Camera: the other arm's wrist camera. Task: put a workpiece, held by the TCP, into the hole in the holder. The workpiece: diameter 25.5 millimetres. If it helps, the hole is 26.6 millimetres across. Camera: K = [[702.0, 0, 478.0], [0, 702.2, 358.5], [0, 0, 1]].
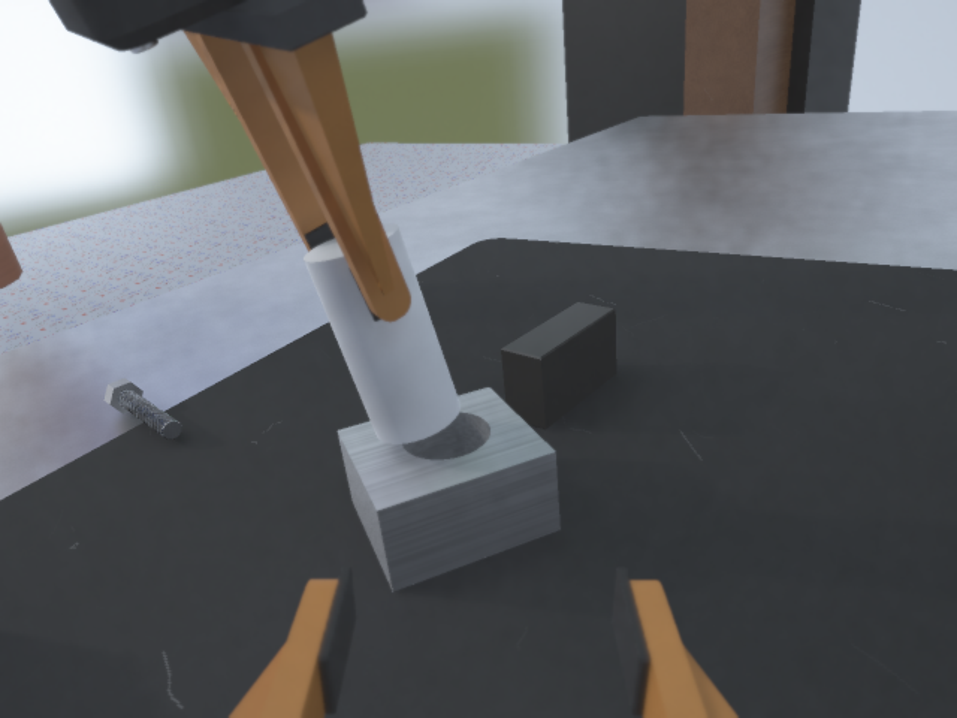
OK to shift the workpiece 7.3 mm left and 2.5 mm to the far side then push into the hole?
No. That move goes the wrong way. Swing the workpiece's upper end 11 deg right, pivoting on its tip. Move the workpiece 7.3 mm right and 2.5 mm to the far side. Then slide it straight in.
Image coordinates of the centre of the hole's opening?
[446, 434]
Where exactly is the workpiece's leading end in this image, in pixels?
[418, 418]
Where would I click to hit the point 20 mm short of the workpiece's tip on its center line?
[395, 357]
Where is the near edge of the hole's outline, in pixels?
[450, 458]
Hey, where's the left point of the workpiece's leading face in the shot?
[375, 431]
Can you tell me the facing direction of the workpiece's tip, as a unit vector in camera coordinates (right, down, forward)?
[0.28, 0.87, 0.41]
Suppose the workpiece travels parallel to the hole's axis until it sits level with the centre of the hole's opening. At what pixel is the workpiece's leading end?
[421, 442]
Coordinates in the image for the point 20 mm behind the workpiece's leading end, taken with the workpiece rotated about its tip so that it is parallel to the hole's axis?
[408, 355]
